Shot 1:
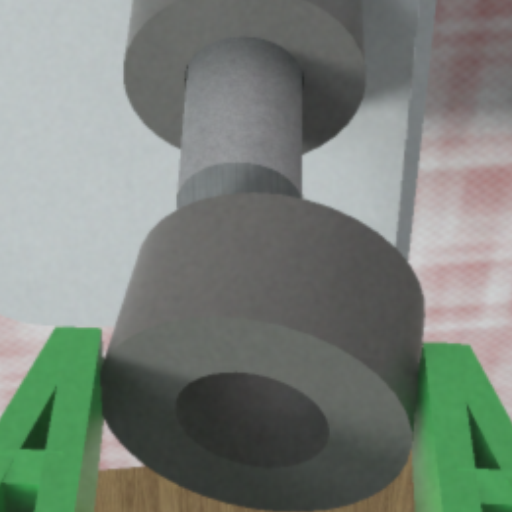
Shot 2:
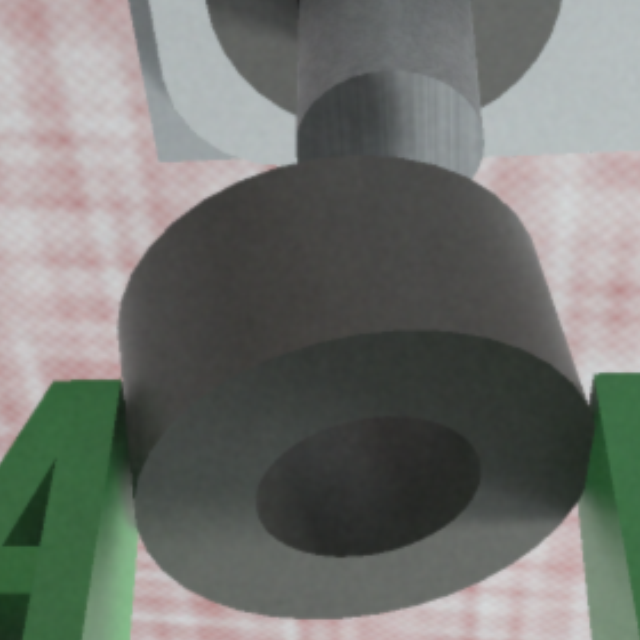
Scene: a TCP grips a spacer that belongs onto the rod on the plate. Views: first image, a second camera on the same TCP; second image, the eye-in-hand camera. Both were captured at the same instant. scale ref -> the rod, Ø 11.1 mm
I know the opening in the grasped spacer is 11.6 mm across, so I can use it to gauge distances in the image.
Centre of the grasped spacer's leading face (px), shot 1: [278, 293]
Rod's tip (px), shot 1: [239, 205]
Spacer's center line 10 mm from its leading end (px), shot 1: [256, 396]
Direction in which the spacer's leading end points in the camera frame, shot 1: [0.19, -0.63, 0.75]
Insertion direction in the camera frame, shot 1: [0.03, -0.67, 0.74]
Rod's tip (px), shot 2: [389, 148]
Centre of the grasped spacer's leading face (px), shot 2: [331, 315]
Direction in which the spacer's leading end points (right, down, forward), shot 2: [-0.17, -0.76, 0.63]
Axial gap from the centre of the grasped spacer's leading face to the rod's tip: 11.4 mm
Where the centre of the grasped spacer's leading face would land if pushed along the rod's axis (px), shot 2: [332, 181]
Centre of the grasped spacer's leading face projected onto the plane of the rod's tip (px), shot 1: [279, 188]
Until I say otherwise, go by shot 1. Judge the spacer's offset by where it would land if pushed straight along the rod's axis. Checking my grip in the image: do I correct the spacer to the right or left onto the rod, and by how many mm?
Left, 3.5 mm
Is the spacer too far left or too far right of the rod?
right
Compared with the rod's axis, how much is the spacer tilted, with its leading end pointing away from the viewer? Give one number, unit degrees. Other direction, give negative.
2
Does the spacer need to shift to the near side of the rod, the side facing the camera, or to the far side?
far
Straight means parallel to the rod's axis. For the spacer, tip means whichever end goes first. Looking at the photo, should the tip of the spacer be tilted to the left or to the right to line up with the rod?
To the left.
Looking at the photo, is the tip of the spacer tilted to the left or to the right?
To the right.
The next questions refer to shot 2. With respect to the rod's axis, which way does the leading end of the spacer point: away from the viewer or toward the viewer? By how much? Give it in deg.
2° toward
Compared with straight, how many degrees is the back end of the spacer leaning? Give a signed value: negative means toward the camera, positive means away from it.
+2°
